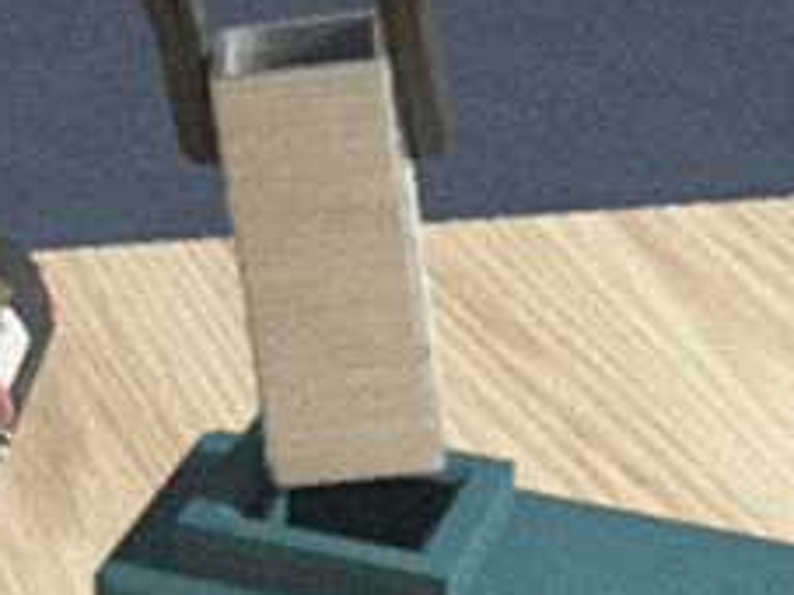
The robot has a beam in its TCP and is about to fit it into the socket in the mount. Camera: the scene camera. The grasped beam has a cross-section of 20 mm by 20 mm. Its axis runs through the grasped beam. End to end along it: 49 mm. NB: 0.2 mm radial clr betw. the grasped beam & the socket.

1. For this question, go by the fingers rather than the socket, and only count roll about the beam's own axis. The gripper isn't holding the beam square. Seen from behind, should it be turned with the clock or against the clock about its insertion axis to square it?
It should be turned with the clock.

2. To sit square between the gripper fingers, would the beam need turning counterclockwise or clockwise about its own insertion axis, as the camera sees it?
Clockwise

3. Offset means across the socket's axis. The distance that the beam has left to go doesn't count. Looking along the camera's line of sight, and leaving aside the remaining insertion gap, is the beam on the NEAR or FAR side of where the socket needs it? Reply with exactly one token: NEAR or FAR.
FAR

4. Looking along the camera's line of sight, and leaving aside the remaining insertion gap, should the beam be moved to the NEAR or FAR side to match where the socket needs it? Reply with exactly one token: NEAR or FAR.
NEAR

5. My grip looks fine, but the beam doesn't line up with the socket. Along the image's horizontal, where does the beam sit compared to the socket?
To the right of it.

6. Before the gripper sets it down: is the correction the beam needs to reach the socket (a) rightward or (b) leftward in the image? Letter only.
b

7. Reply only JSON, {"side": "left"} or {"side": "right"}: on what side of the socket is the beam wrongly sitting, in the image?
{"side": "right"}

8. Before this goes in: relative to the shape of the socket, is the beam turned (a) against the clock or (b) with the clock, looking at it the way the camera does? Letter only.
a

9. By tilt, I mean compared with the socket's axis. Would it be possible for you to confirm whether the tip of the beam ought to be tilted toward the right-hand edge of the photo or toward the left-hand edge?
It ought to be tilted toward the left-hand edge.

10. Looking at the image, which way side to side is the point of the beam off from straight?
Right

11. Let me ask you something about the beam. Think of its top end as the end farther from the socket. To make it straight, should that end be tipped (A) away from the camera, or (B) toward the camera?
B

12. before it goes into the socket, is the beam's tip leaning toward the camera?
yes
